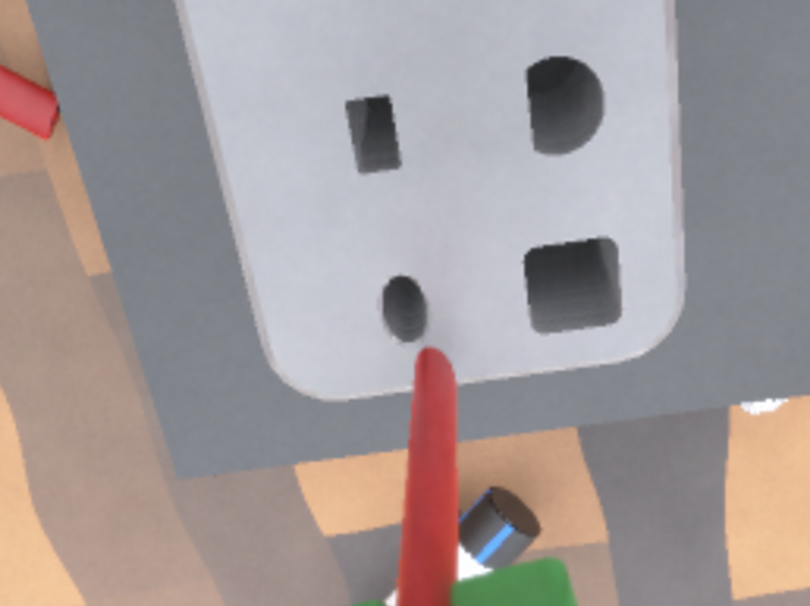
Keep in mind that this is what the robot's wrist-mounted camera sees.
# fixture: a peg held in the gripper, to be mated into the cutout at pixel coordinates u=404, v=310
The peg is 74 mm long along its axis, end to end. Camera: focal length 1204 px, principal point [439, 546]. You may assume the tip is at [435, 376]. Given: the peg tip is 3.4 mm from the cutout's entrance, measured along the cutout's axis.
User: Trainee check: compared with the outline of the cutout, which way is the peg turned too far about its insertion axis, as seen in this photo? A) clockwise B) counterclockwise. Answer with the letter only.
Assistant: B
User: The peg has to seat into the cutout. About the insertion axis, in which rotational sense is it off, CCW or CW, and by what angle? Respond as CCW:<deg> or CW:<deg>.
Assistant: CCW:8
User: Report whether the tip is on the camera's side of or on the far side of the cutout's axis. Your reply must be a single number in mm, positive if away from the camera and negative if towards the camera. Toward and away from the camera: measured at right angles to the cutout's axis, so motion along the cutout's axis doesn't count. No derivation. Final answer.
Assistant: 7
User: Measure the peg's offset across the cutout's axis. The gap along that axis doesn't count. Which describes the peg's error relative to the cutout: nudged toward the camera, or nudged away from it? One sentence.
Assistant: It's nudged away from the camera.
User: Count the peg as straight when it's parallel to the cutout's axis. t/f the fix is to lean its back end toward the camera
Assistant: false
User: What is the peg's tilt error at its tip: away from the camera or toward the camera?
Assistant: The tip is off by 6° away from the camera.
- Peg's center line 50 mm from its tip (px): [429, 575]
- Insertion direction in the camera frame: [-0.01, -0.56, 0.83]
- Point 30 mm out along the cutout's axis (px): [399, 429]
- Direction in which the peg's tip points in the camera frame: [0.01, -0.47, 0.88]
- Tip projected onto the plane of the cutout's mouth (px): [435, 364]
